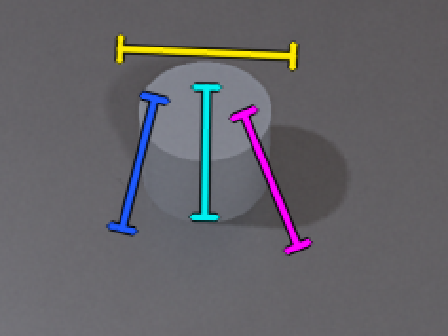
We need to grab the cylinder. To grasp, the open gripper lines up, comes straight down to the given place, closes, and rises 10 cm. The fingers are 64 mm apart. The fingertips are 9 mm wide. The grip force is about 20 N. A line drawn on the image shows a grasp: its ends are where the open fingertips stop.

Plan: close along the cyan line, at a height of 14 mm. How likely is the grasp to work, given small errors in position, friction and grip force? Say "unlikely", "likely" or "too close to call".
likely
